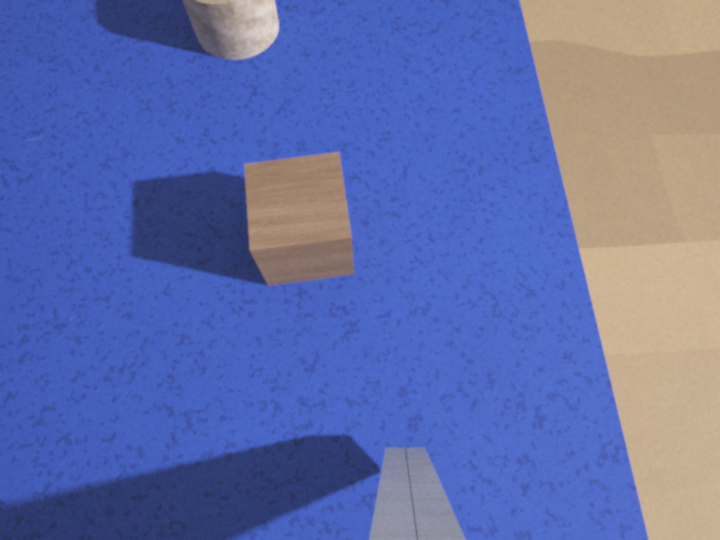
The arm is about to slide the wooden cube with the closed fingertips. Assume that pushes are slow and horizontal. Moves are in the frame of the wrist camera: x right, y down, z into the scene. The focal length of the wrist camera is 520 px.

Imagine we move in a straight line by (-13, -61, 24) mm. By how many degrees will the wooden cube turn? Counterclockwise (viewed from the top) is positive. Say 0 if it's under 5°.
18
